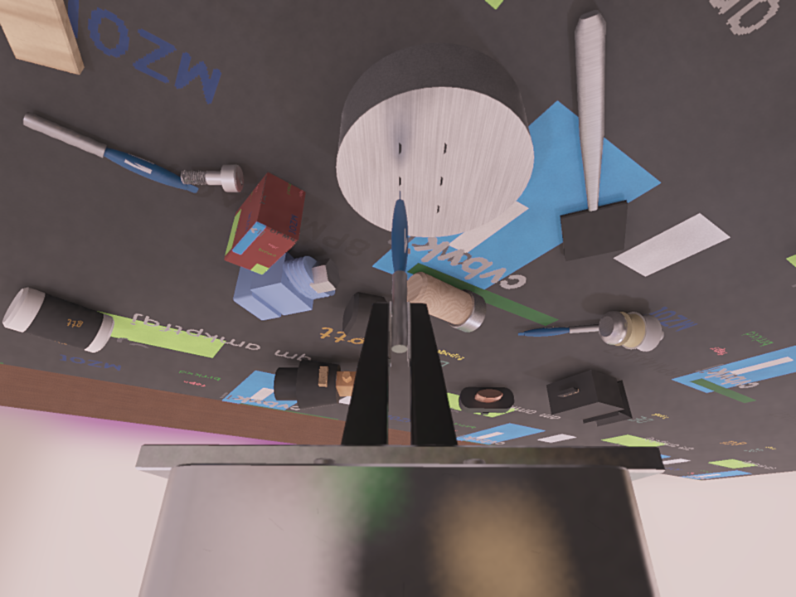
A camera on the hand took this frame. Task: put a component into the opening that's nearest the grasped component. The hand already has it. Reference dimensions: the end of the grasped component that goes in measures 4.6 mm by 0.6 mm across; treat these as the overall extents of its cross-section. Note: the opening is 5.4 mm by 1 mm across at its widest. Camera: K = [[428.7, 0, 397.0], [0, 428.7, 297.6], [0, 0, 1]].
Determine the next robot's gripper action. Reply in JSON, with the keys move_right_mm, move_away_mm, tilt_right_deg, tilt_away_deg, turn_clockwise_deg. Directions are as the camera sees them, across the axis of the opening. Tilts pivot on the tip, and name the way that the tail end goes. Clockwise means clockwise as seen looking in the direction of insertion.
{"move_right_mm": 0.0, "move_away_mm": 0.0, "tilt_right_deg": 0, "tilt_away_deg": 0, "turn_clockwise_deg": 0}

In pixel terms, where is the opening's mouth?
[400, 181]

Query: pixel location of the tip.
[400, 193]

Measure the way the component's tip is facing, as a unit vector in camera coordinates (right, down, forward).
[0.01, -0.86, 0.50]

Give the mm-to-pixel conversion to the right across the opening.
2.6

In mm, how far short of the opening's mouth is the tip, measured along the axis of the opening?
6.2 mm

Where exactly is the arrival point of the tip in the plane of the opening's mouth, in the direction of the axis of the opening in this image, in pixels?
[400, 181]

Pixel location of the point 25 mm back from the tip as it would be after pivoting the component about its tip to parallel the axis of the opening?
[399, 247]
